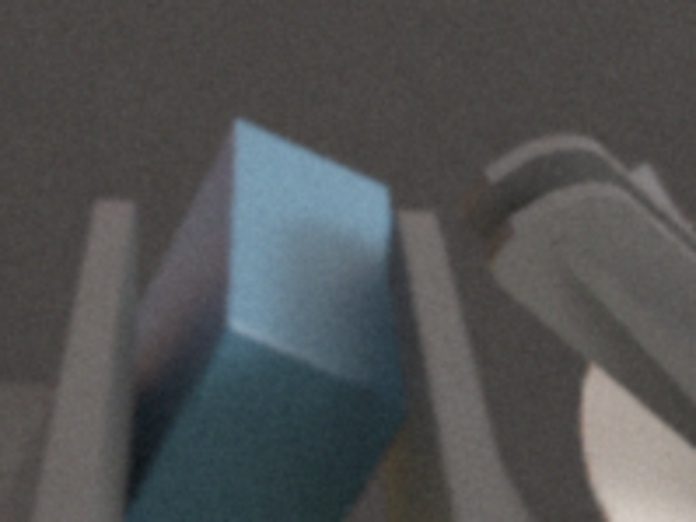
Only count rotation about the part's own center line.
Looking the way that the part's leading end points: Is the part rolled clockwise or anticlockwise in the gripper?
Clockwise

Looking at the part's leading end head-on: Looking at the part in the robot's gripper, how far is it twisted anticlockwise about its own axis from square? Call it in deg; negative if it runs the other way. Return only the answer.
24

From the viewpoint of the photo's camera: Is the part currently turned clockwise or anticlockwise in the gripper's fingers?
Clockwise
